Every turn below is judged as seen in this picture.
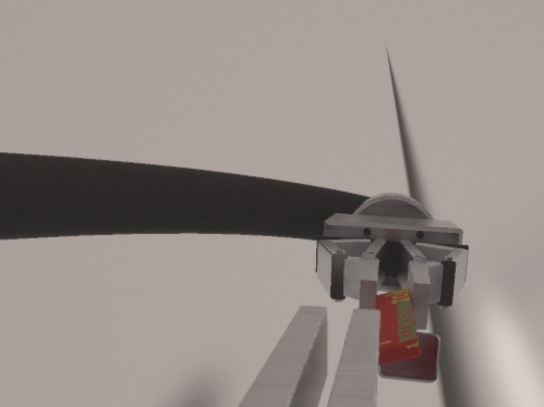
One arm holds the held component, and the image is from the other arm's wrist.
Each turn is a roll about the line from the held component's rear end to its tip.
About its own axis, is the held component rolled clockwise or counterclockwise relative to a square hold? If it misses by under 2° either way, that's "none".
Counterclockwise

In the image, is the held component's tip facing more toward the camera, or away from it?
Toward
